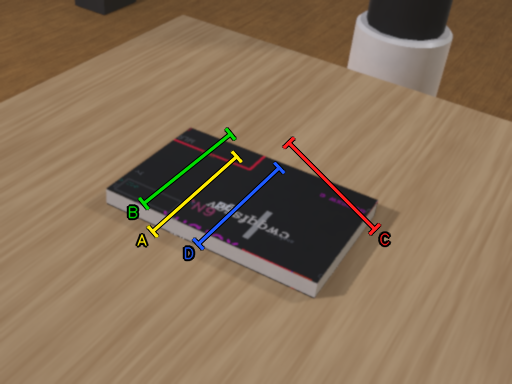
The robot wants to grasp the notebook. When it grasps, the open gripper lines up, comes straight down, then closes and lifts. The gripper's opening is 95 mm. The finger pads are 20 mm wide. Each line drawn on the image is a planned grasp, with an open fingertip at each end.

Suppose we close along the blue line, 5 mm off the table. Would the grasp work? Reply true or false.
true
